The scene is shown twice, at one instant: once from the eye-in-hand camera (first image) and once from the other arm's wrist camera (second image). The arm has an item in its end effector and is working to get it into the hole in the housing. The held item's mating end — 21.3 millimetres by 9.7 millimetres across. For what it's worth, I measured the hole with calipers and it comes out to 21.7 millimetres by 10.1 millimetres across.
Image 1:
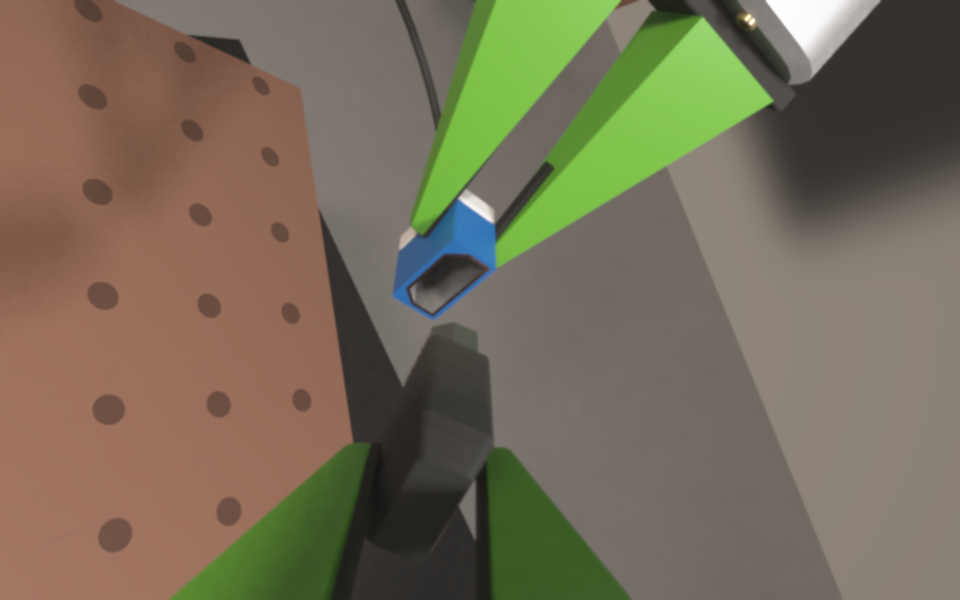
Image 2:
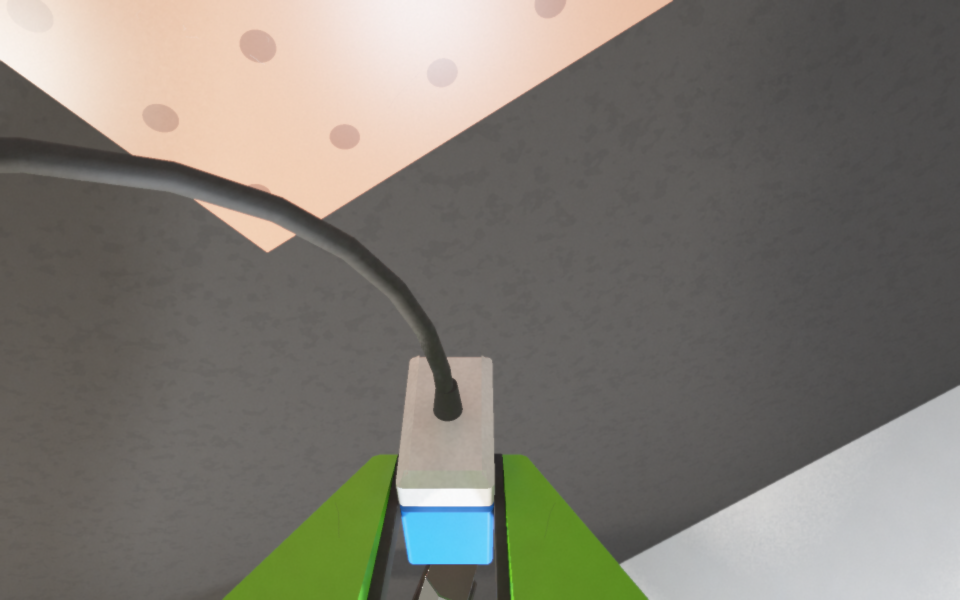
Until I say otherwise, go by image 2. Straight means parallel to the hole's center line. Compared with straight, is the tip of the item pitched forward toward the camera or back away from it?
The tip is pitched back away from the camera.
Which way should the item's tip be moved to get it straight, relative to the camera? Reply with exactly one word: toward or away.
toward
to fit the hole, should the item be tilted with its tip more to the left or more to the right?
left
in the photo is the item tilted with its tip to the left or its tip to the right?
right
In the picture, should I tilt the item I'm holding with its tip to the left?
Yes
